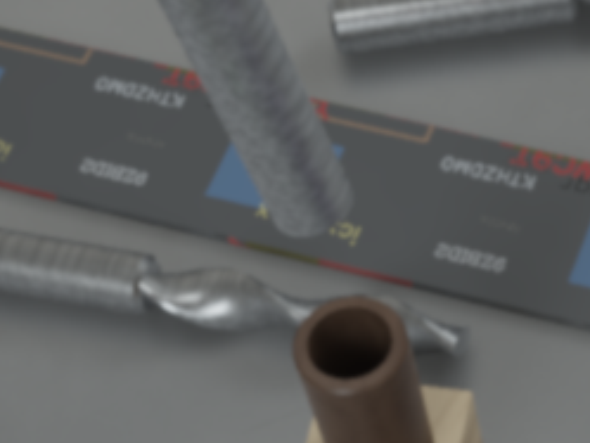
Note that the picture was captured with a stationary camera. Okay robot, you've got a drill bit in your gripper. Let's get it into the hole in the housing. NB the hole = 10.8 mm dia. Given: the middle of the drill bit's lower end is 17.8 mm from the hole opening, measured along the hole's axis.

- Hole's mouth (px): [349, 342]
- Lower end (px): [315, 210]
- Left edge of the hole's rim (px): [307, 355]
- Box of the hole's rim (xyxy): [306, 306, 392, 379]
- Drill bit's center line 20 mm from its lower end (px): [254, 87]
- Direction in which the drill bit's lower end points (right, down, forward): [0.20, 0.56, 0.81]
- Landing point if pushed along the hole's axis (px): [340, 295]

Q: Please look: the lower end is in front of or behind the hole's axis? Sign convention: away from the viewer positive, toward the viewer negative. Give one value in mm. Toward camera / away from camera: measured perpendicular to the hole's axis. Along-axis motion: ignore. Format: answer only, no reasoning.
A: 7.4

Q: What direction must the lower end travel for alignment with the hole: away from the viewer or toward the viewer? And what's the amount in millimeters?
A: Toward, 7.4 mm

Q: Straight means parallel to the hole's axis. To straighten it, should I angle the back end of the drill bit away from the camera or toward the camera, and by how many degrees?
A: Toward the camera, 9 degrees

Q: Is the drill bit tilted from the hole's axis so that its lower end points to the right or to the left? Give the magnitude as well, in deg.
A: Right, 7°

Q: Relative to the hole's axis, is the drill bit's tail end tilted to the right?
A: No
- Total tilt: 12°
